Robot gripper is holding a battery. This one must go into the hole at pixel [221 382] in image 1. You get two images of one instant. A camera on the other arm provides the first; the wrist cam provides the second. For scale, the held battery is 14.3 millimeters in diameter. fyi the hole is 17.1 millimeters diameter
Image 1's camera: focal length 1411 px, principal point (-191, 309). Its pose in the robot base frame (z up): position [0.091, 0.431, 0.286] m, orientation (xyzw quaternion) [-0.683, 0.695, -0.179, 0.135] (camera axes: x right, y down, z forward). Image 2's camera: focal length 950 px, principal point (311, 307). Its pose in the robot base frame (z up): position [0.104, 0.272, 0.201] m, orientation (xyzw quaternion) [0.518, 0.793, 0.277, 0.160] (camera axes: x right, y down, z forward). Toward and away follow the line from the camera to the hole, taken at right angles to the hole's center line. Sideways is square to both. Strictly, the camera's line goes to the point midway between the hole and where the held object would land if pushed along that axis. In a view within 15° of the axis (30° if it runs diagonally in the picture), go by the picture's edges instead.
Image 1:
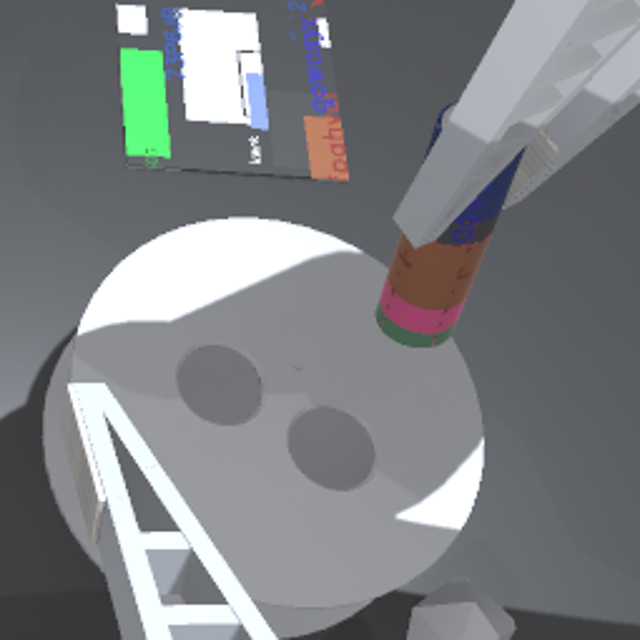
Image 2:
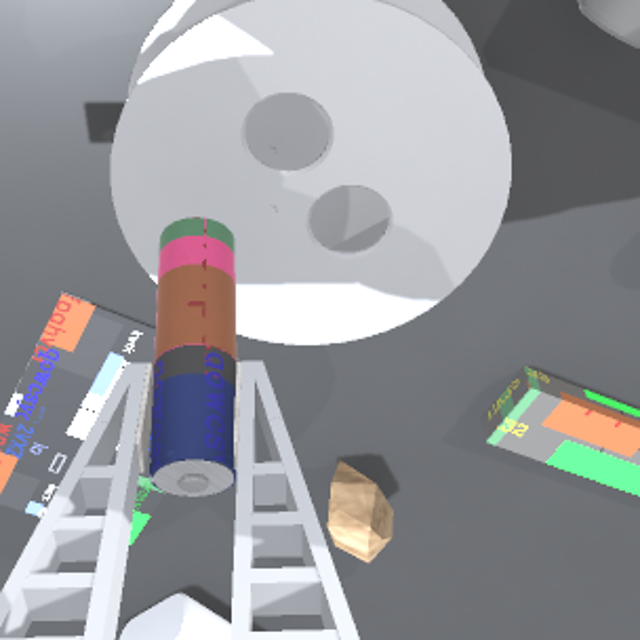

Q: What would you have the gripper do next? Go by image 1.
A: Swing the battery's tail end 17° to the right and 4° toward the viewer, pivoting on its tip. Move the battery 18.6 mm to the left and 26.2 mm toward the viewer. Then guide it straight in.
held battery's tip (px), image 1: (414, 320)
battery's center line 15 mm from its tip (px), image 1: (432, 268)
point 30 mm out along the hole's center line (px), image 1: (274, 318)
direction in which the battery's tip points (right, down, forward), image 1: [0.10, 0.64, 0.76]
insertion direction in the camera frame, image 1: [-0.06, 0.43, 0.90]
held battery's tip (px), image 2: (197, 240)
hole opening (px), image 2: (349, 222)
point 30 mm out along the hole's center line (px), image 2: (359, 307)
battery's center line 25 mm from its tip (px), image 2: (195, 349)
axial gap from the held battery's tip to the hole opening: 20.1 mm
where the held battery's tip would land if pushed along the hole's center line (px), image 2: (203, 187)
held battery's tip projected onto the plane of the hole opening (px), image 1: (370, 362)
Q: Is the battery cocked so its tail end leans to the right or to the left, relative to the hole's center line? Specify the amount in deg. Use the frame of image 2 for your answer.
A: right, 2°
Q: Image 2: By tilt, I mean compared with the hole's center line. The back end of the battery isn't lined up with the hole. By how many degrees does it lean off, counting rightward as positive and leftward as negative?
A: +2°
